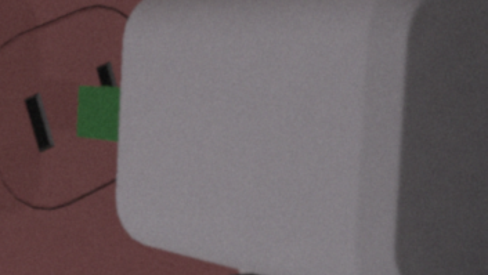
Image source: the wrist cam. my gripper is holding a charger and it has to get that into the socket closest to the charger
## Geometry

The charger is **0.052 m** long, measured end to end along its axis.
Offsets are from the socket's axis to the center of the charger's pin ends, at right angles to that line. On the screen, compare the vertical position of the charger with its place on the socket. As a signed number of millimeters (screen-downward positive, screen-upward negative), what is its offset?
+0.7 mm
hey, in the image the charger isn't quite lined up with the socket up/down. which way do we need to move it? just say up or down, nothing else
up
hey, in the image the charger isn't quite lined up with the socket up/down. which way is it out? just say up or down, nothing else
down
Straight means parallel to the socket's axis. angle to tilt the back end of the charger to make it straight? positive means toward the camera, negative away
-7°
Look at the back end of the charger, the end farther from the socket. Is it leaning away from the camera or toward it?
Toward it
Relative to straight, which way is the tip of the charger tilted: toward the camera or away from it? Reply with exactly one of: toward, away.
away
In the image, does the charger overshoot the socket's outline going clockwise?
Yes.
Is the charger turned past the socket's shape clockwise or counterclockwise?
clockwise
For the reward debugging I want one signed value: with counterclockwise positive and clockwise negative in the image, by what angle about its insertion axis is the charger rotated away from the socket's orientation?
-20°
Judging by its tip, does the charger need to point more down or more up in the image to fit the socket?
down
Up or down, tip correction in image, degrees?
Down 3°
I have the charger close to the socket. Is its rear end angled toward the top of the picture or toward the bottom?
Bottom
